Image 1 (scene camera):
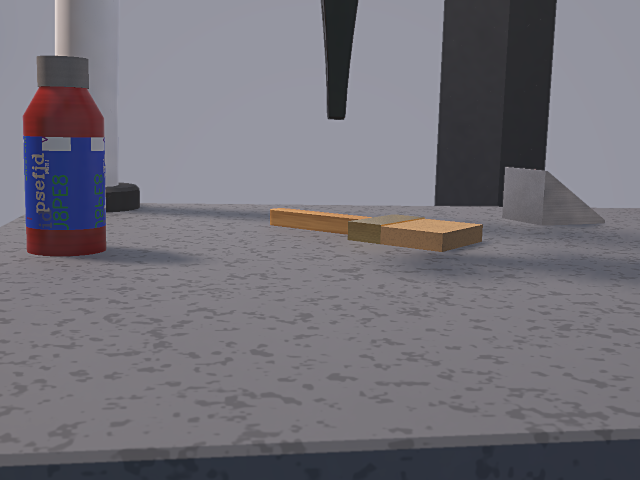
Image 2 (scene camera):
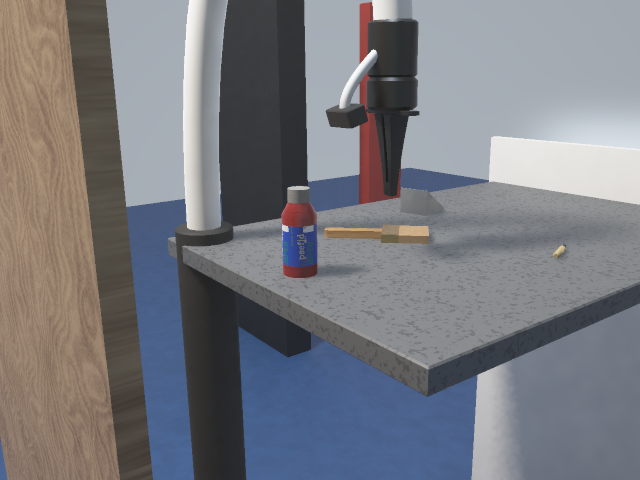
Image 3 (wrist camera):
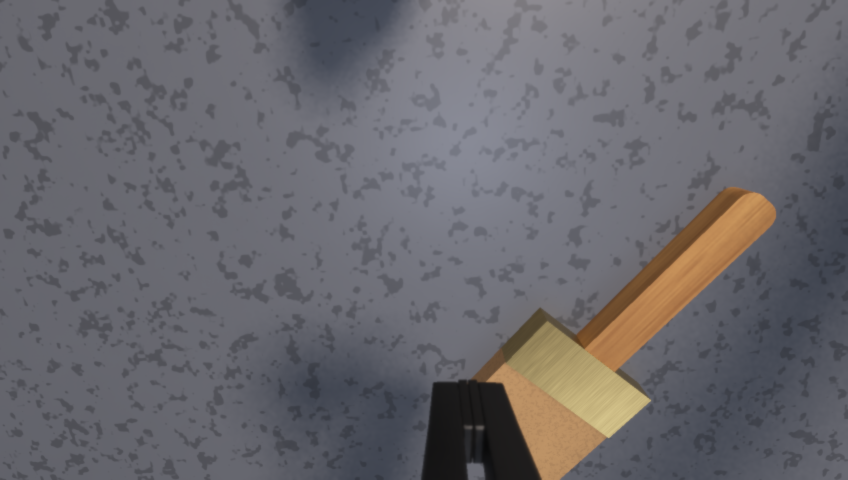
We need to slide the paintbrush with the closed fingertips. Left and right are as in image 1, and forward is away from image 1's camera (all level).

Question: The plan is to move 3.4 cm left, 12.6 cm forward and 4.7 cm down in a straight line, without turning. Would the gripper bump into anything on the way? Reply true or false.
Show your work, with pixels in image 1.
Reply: Path of the gripper's tip: [335, 119] to [288, 181]
Height above the table: 8.1 cm to 3.3 cm
Nothing is in the way.
Answer: false
